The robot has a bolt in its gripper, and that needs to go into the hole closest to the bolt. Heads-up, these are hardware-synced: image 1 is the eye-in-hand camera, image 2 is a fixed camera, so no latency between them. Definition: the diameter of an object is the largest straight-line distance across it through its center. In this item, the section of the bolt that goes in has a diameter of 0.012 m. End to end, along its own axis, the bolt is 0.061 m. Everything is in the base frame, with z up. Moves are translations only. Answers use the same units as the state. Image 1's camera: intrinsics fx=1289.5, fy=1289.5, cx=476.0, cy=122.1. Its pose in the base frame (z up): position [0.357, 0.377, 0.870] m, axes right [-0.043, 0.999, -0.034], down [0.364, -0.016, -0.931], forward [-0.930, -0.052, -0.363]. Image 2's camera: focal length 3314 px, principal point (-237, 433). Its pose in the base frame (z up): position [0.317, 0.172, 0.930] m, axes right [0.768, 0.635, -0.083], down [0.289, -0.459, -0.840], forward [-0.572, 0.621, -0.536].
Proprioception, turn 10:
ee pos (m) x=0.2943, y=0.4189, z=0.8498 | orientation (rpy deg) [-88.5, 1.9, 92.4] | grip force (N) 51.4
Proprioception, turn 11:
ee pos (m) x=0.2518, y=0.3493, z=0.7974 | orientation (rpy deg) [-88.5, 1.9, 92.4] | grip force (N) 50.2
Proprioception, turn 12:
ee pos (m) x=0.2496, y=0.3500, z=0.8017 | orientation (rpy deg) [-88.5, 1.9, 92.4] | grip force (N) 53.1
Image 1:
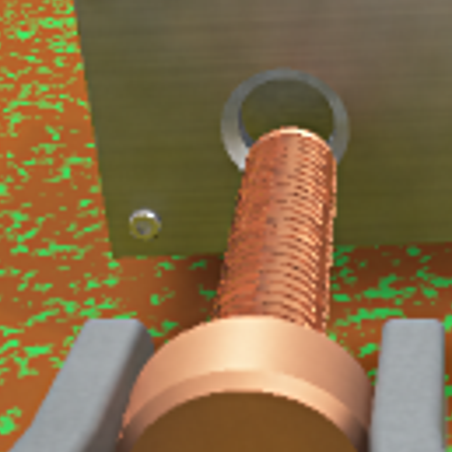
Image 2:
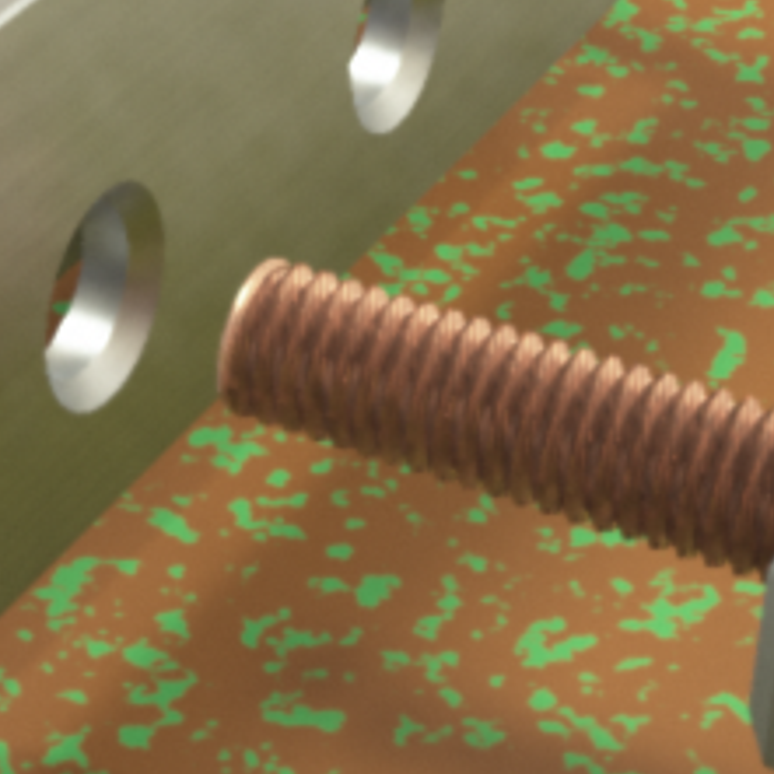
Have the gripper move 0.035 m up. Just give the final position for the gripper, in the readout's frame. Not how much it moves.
x=0.2496, y=0.3500, z=0.8367

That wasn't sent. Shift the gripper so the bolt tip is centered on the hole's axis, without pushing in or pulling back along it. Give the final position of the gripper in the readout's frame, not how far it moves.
x=0.2497, y=0.3483, z=0.8029
